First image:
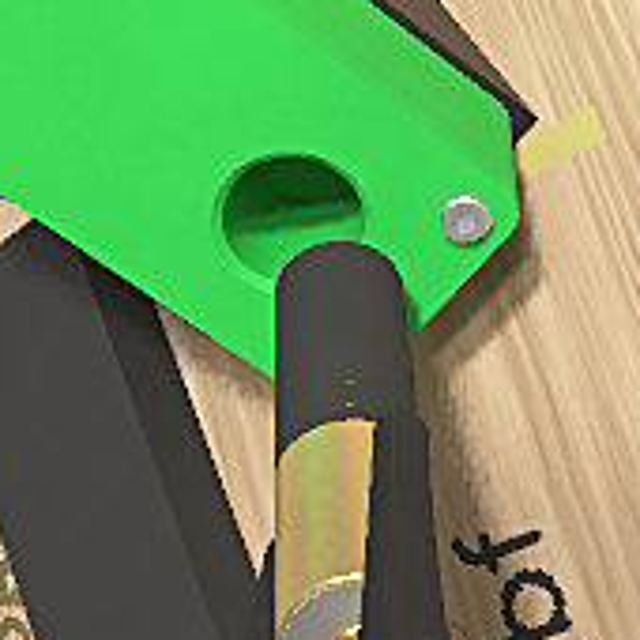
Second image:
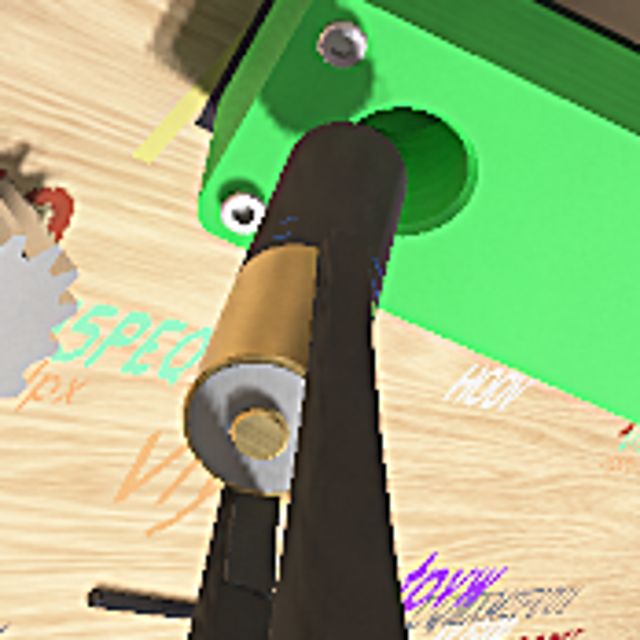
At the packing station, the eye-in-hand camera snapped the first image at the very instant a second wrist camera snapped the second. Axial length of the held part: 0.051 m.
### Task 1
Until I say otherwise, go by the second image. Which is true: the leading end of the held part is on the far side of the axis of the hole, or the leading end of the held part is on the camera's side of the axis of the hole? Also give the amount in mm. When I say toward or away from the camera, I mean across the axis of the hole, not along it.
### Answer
camera's side, 3.2 mm
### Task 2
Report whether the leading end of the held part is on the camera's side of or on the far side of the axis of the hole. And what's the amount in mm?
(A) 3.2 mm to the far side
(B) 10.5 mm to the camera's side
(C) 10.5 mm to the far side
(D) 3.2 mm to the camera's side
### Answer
D
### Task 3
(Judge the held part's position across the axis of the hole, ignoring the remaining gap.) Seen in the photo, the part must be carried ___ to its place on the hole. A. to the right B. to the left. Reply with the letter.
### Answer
A
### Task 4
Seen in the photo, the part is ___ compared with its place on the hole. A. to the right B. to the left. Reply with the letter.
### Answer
B
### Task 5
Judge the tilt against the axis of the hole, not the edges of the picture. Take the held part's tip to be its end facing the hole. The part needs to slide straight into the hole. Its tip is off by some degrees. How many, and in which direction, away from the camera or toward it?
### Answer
5 degrees, away from the camera.
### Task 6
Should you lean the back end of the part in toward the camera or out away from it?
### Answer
away
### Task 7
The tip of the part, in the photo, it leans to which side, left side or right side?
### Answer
right
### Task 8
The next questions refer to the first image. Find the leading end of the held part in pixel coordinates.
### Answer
(339, 291)
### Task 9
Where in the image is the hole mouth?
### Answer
(292, 225)
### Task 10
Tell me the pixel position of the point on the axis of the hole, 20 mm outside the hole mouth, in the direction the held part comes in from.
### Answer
(276, 314)
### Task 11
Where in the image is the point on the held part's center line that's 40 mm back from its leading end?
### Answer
(355, 553)
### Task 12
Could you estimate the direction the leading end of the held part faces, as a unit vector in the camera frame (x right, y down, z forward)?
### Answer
[-0.10, -0.51, 0.85]
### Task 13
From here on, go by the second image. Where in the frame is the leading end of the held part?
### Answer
(346, 176)
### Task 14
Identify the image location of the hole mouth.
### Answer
(401, 171)
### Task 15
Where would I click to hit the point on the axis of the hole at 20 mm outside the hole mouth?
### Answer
(401, 266)
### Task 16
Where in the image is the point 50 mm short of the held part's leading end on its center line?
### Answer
(261, 428)
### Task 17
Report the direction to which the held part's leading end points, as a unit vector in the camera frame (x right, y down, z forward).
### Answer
[0.11, -0.32, 0.94]
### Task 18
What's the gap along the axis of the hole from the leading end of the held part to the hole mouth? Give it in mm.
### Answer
7.0 mm
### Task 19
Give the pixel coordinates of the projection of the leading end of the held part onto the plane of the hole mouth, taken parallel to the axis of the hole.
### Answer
(348, 146)
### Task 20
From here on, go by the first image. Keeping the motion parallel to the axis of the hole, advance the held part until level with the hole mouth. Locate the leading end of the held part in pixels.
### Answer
(342, 261)
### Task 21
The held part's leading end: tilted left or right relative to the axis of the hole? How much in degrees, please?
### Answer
left, 6°
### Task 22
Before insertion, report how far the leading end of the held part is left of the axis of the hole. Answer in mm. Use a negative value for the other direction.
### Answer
-6.3
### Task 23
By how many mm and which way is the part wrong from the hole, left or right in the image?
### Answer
6.3 mm right
